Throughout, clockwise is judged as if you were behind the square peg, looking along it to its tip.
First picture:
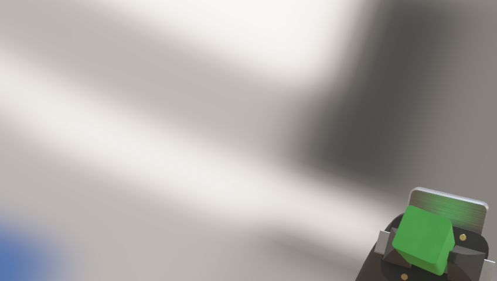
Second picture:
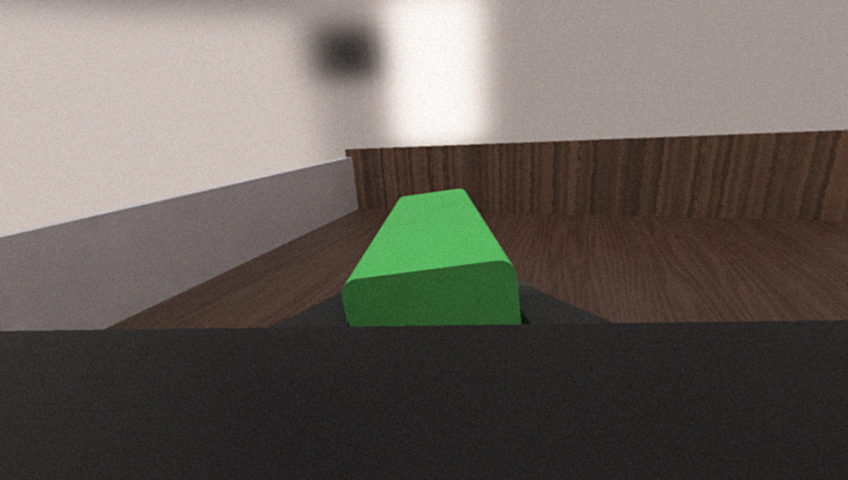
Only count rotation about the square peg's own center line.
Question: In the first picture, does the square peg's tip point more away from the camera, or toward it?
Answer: toward
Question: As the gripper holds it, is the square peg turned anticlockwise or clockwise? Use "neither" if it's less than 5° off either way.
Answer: anticlockwise
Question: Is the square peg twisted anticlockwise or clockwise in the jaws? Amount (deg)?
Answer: anticlockwise, 7°
